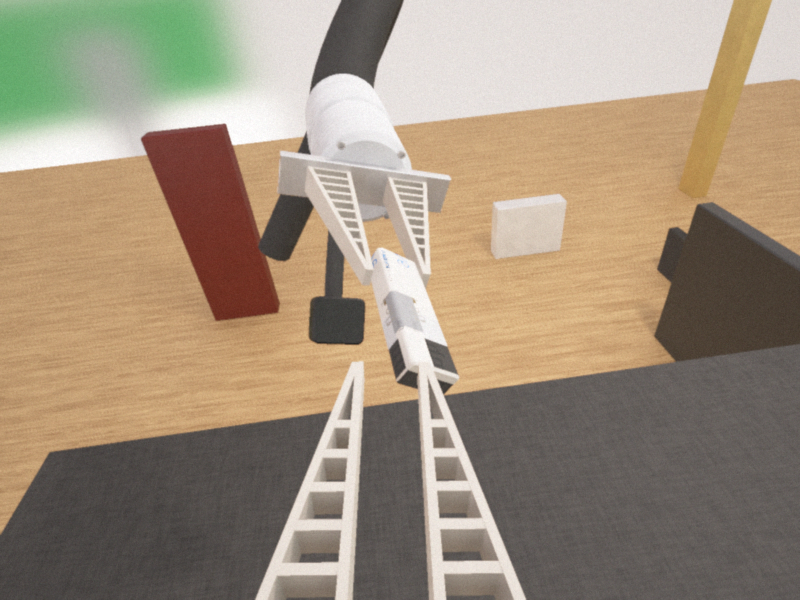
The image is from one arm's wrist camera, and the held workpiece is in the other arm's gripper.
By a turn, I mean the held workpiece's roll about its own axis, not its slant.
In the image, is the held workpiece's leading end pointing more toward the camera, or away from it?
Toward

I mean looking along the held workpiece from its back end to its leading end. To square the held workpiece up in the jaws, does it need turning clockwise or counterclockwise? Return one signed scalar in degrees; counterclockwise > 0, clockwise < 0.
-20.6

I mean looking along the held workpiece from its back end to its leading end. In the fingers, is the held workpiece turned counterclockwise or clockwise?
Counterclockwise

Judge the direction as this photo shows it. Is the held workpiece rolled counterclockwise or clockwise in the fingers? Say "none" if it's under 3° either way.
Clockwise

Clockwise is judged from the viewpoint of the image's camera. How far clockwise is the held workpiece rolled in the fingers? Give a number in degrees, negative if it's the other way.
20.6
